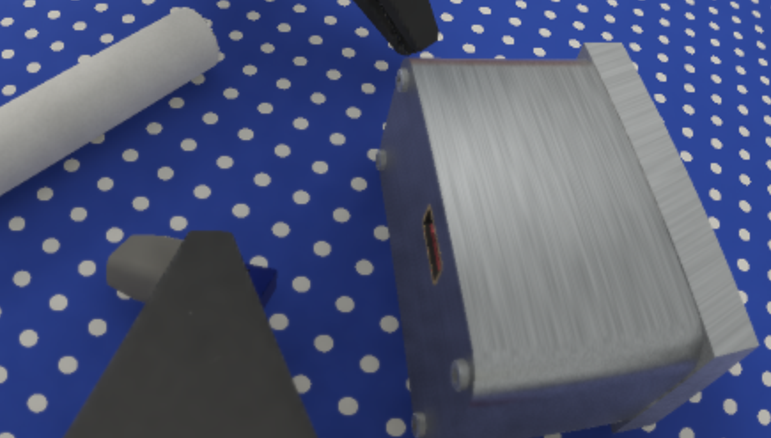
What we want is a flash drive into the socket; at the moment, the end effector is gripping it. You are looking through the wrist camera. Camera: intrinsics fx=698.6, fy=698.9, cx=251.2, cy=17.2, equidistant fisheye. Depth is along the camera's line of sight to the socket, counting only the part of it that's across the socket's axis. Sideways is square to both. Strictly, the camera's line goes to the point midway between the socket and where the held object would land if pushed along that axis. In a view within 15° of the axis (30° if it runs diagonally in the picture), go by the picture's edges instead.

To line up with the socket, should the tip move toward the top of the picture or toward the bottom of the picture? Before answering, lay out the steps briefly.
Tip at (268, 294), socket at (432, 244)
Gap along the axis ≈ 27.9 mm
Pushed straight in, it lands at (414, 291)
Its miss has a component of 45.9 px toward the bottom of the picture
Scale that way ≈ 5.38 px/mm
Offset = 45.9 / 5.38 = 8.5 mm
So: up
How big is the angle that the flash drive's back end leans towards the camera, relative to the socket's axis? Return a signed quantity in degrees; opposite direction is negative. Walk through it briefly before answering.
If it were straight, the flash drive would be seen about 87° from end-on
It's seen about 102° from end-on
Its back end leans 102 - 87 = 15° further from the camera, so its tip points nearer to the camera
So: -15
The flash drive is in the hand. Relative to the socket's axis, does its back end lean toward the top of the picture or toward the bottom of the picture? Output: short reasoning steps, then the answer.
Tip at (268, 294)
30 mm back along its center line: (123, 260)
If it were straight, that would be at (106, 288)
The difference has a component of 28.5 px toward the top of the picture
At about 5.09 px/mm, that's 28.5 / 5.09 = 5.6 mm
Its back end leans asin(5.6 / 30) = 11° that way, so its tip points toward the bottom of the picture
So: up
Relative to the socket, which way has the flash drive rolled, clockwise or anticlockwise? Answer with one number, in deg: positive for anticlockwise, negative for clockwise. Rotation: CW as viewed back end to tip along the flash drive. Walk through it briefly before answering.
Across its tip, its midline runs from (267, 304) to (269, 284)
Matched to the socket, that would run from (269, 299) to (267, 288)
So it's rolled about 30° anticlockwise
So: 30
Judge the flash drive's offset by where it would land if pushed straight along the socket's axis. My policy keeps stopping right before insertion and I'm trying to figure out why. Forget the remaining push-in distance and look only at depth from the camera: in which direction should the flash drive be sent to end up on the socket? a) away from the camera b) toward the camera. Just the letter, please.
b
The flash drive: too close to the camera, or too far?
Too far
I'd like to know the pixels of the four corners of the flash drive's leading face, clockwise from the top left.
(277, 268), (276, 288), (257, 320), (259, 300)
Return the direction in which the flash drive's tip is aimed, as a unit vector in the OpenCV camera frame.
[0.95, 0.10, -0.29]
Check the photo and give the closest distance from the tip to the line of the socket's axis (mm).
14.8 mm
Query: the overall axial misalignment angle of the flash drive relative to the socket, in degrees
19°
